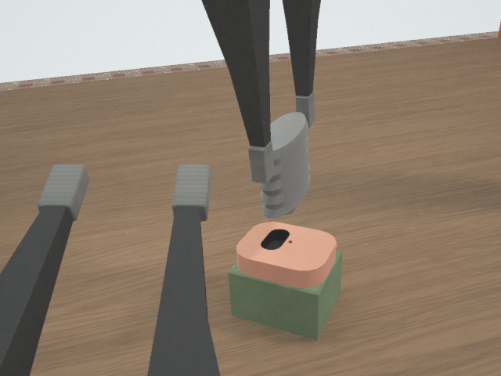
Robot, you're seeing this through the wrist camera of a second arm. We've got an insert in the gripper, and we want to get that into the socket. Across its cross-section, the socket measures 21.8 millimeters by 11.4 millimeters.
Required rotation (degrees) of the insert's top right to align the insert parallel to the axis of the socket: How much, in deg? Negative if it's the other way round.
3
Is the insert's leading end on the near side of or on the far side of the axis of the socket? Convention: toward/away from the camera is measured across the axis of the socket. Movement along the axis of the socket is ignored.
Far side
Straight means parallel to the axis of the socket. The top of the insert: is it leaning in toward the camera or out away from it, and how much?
In toward the camera, 8 degrees
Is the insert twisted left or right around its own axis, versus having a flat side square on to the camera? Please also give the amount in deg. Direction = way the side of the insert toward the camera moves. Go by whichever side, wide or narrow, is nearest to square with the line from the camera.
Left, 24°
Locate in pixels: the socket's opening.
[275, 239]
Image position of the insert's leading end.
[288, 203]
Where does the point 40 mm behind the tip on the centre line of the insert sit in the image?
[282, 135]
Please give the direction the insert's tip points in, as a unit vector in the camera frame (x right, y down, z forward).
[0.11, 0.83, 0.54]
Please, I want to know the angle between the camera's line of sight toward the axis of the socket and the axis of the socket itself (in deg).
58°
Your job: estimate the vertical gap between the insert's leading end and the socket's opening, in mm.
19.1 mm
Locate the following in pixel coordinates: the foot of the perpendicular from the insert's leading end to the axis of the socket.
[274, 207]
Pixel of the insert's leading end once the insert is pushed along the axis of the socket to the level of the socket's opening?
[288, 235]
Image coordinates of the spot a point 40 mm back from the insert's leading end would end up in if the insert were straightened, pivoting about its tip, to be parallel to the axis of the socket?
[287, 130]
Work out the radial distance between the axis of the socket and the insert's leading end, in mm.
7.9 mm
